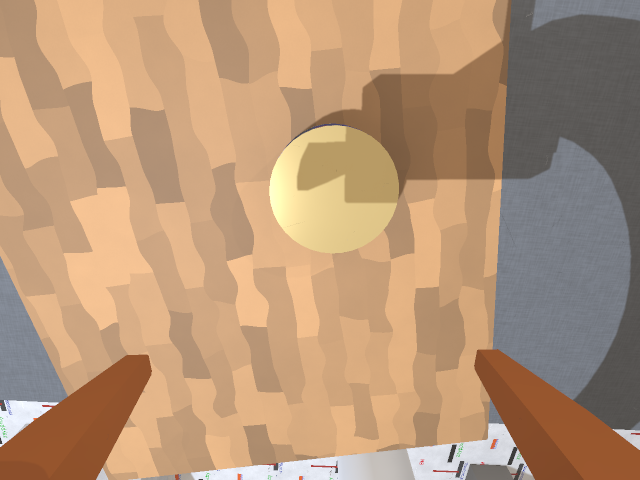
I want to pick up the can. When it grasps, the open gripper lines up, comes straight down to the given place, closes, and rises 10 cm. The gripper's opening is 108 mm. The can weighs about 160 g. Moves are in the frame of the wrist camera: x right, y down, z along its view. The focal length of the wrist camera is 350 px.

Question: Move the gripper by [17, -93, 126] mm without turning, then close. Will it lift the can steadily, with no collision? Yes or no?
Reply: Yes

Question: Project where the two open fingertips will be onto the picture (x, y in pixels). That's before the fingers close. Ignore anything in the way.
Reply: [263, 163] and [420, 163]
